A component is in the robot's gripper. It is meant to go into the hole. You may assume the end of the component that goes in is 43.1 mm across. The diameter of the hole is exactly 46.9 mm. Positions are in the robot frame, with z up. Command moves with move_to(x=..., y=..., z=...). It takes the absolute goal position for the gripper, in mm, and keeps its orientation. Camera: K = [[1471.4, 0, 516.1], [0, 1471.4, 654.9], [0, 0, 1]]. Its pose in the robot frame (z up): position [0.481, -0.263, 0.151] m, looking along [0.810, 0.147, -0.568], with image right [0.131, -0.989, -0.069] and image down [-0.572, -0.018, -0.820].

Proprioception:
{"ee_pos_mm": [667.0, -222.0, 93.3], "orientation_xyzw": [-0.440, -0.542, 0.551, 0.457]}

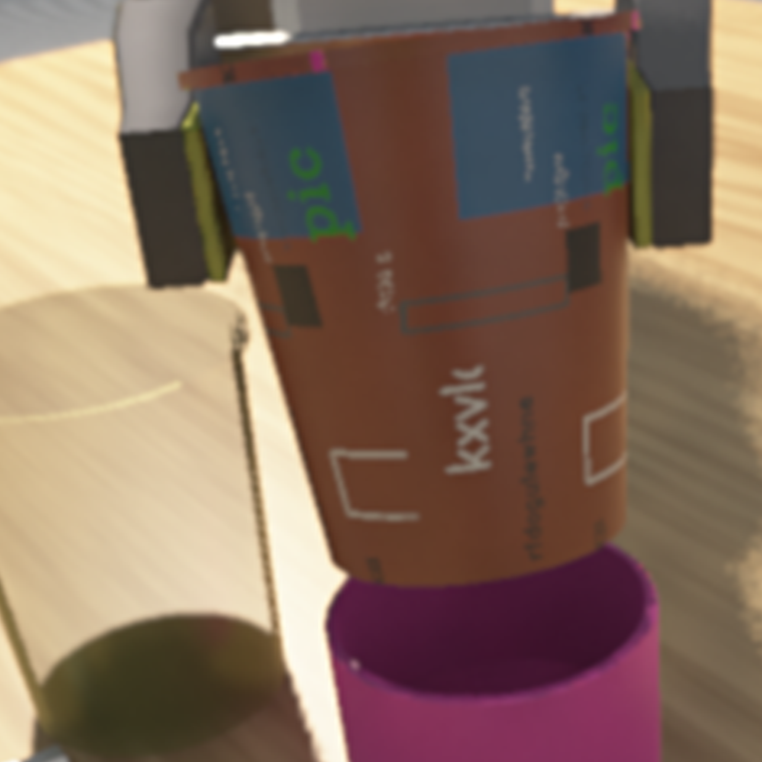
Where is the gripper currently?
[667.0, -222.0, 93.3]
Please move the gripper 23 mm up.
move_to(x=667.0, y=-222.0, z=116.3)
